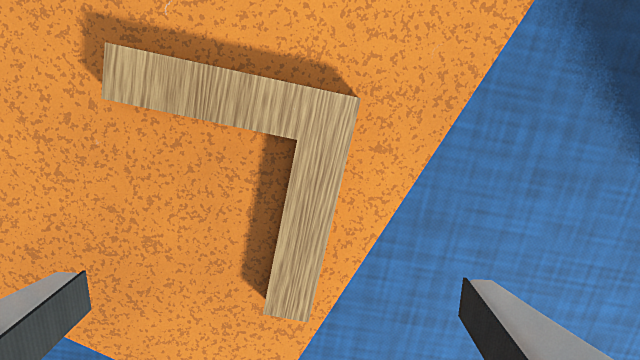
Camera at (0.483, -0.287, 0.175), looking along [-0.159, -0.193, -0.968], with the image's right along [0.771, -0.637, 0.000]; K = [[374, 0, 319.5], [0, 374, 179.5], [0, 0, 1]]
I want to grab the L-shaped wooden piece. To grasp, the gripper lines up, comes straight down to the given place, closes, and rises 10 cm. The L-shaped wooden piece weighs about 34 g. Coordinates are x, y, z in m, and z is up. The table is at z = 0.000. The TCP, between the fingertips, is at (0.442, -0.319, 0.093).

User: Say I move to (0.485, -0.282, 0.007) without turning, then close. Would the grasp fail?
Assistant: Yes
